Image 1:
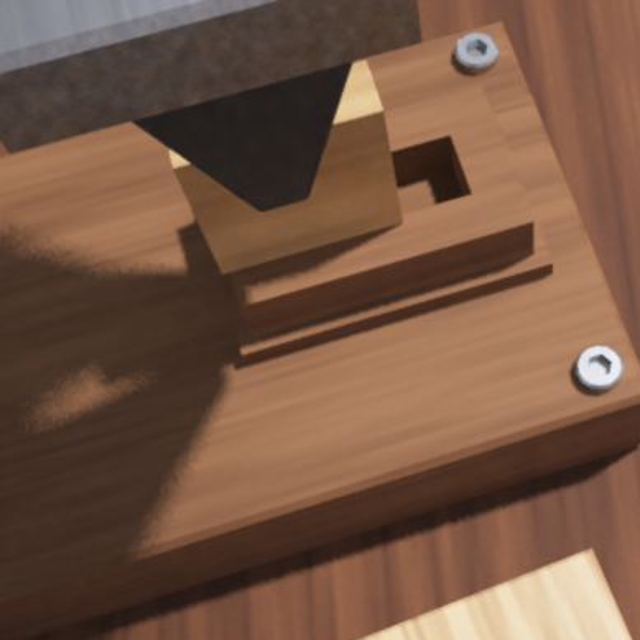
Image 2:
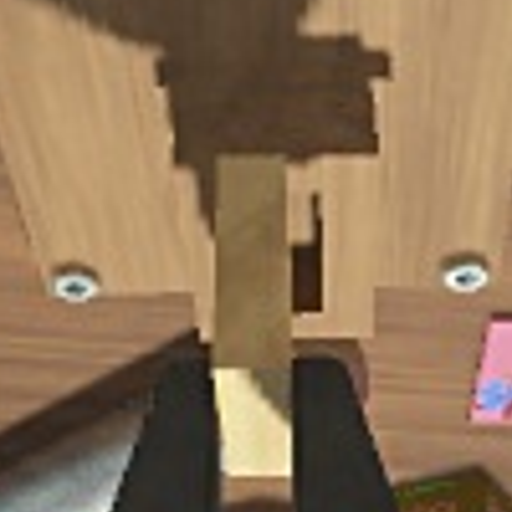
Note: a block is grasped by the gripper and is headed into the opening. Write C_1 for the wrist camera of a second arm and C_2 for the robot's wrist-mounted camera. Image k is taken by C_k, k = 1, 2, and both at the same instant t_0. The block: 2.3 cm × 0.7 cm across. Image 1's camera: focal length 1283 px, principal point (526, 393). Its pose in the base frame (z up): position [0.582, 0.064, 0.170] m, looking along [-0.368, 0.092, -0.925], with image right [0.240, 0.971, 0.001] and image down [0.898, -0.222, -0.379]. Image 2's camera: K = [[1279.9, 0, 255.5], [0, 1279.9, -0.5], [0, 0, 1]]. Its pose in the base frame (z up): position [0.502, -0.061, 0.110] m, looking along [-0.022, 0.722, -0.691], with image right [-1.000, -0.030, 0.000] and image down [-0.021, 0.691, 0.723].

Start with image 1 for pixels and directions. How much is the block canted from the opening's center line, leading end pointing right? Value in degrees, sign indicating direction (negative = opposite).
0
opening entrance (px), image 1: (365, 191)
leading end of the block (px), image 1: (306, 225)
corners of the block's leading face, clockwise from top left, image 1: (209, 227), (387, 177), (403, 222), (222, 274)
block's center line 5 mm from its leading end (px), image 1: (299, 204)
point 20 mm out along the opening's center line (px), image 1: (344, 97)
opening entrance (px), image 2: (281, 257)
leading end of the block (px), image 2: (256, 218)
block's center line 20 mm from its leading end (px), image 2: (256, 387)
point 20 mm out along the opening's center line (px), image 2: (284, 423)
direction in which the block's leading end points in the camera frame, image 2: [0.00, -0.72, 0.69]
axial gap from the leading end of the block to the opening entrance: 0.2 mm
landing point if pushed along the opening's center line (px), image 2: (256, 217)
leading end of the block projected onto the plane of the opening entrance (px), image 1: (306, 225)
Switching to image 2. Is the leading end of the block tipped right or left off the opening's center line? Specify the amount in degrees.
0 degrees
